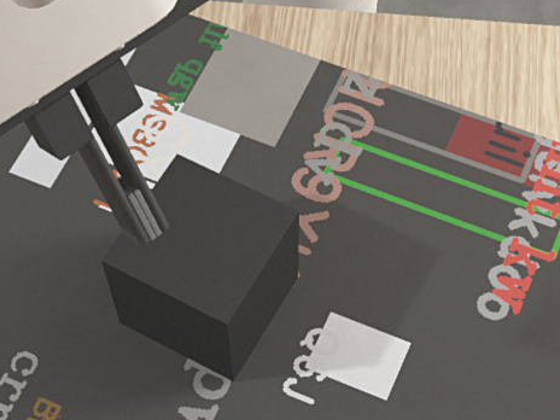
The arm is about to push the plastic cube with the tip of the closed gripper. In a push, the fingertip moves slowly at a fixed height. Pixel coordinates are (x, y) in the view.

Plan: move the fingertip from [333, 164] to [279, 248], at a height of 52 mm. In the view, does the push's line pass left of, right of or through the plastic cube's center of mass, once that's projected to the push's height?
Right of it

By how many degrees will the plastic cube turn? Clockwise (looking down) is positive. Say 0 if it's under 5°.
19
